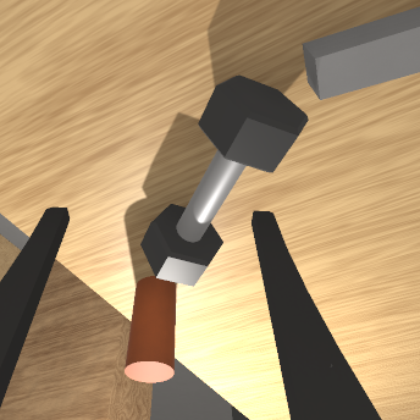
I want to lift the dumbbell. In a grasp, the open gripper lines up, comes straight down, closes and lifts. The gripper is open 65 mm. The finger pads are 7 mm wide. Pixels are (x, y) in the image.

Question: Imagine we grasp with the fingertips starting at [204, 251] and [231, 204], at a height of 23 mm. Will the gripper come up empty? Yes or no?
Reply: Yes
